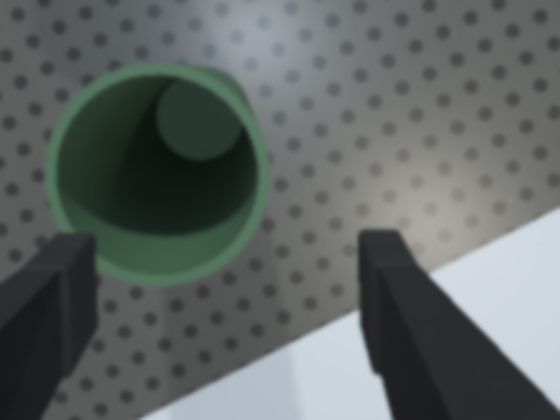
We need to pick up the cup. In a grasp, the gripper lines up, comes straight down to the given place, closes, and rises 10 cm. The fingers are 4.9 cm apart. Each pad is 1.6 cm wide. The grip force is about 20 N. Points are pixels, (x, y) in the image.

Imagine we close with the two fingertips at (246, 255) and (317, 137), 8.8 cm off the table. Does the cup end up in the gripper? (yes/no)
no
